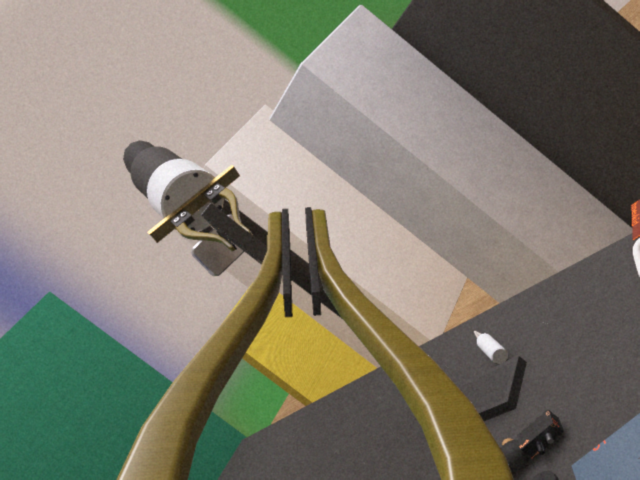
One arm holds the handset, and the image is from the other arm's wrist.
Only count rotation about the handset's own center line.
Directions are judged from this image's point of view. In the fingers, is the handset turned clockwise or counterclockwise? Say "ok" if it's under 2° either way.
counterclockwise

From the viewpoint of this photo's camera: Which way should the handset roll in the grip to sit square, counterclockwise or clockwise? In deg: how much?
clockwise, 11°
